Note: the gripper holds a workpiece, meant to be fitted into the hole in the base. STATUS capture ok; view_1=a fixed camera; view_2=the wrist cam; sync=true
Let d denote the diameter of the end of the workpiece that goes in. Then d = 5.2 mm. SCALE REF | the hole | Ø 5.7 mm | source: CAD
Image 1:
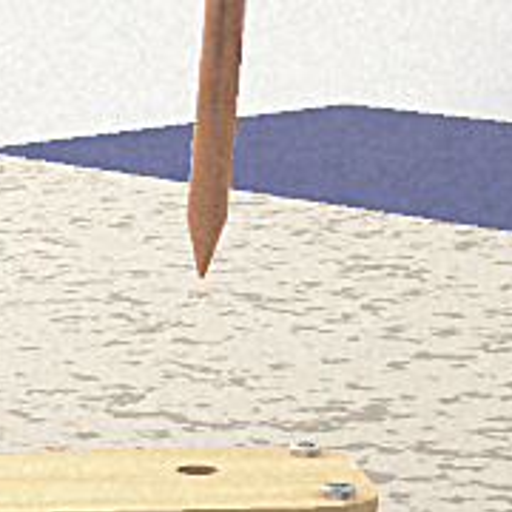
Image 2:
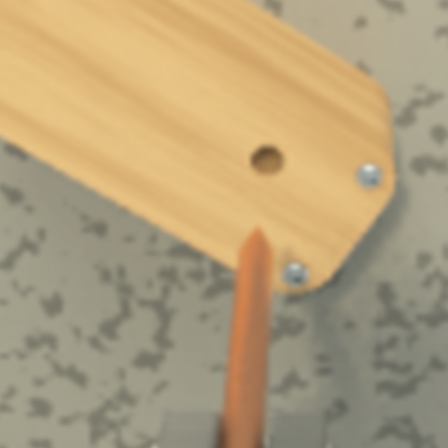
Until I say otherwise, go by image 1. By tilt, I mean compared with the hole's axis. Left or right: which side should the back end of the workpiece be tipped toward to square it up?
Left

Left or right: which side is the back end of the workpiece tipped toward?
Right
